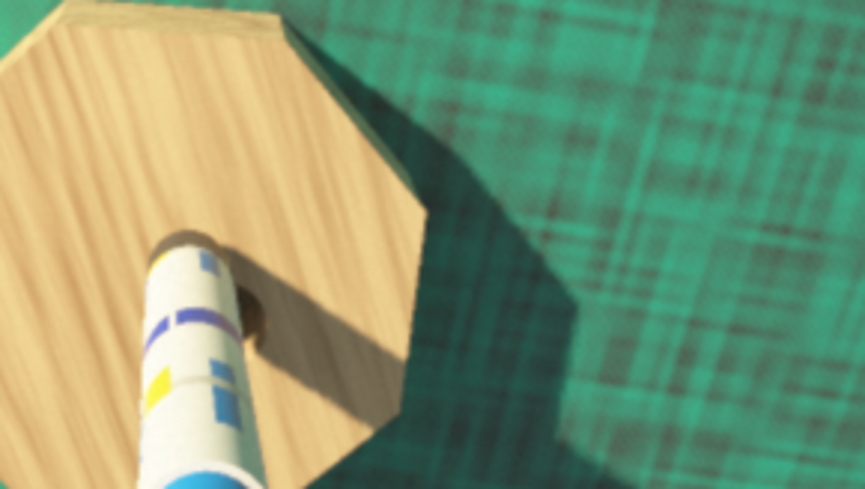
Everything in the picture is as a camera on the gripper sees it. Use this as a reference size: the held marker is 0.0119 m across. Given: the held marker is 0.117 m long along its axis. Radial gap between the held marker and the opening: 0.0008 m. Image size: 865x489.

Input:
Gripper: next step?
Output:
Tilt the held marker's rear end 4.3° further from the camera, pivoting on its leading end. Shift the held marker 5 mm to the right and 10 mm further from the camera. Then slide it straight in.
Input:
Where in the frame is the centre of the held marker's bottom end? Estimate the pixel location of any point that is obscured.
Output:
x=188, y=269
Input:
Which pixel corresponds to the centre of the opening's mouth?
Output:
x=222, y=326
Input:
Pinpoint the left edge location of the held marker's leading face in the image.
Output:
x=154, y=269
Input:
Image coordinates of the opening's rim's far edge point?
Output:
x=222, y=368
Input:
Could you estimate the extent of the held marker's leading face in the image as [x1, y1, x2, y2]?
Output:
[154, 235, 222, 302]
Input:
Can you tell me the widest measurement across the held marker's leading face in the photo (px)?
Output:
68
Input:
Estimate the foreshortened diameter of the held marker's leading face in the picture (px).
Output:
67
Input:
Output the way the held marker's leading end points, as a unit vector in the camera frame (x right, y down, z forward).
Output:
[-0.05, -0.38, 0.92]
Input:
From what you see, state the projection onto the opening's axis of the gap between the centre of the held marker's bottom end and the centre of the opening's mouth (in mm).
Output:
3
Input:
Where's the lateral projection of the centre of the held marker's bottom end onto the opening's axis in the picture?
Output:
x=222, y=332
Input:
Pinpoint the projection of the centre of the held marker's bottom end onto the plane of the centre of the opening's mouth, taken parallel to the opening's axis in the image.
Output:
x=188, y=263
